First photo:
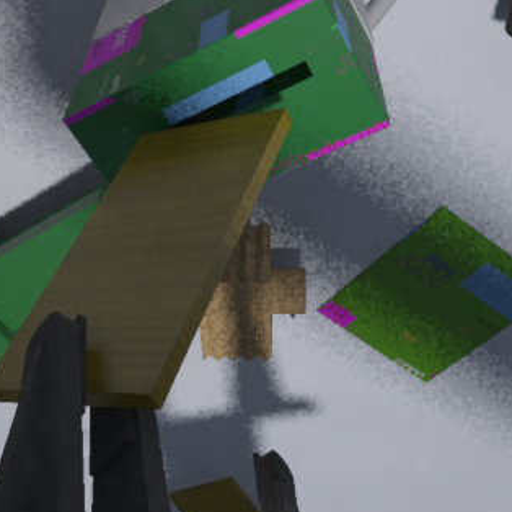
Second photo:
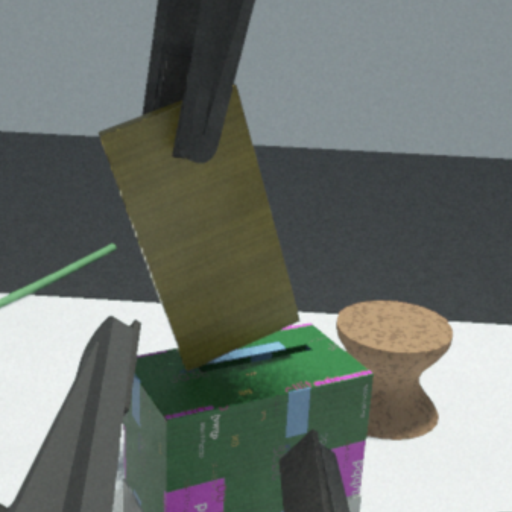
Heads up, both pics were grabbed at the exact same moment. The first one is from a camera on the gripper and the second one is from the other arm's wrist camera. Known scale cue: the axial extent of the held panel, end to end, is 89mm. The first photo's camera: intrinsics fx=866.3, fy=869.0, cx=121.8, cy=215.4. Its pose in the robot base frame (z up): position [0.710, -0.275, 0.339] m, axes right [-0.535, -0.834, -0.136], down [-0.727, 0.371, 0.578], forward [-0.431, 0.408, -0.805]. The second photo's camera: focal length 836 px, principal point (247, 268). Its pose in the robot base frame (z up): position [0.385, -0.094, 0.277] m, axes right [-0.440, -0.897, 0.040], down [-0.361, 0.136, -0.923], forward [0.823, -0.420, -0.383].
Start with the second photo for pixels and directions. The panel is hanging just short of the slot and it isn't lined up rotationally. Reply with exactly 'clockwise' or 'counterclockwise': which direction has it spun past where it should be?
clockwise
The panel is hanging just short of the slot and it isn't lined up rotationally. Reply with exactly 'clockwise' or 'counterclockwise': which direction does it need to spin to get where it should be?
counterclockwise
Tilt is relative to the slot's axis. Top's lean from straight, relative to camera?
9° toward the camera.
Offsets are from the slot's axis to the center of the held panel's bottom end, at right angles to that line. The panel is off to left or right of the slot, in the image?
Left
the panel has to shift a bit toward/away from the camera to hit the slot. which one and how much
away, 3.0 mm
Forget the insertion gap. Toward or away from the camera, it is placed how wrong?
Too much toward the camera
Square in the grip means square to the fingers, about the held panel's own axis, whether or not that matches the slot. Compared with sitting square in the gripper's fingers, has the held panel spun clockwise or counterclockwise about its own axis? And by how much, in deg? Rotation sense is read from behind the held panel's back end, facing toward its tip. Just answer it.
clockwise, 22 degrees
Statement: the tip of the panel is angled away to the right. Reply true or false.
true
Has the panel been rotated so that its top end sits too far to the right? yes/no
no
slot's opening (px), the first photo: (233, 104)
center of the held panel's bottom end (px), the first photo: (213, 128)
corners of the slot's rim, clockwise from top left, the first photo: (158, 131), (305, 60), (313, 75), (167, 145)
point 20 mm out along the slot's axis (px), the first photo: (230, 143)
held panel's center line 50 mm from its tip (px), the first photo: (140, 261)
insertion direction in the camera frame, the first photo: [0.14, -0.58, 0.80]
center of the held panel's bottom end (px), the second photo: (242, 343)
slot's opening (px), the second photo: (256, 357)
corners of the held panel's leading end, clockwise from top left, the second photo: (183, 365), (295, 315), (300, 321), (187, 372)
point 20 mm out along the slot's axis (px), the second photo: (258, 306)
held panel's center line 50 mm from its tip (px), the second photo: (203, 220)
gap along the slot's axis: 7.0 mm
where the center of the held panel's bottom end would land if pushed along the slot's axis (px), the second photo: (241, 361)
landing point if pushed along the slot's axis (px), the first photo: (214, 115)
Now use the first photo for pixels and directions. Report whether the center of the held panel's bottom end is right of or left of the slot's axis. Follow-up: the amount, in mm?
left, 4.7 mm
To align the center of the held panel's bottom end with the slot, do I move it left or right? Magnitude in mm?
right, 4.7 mm
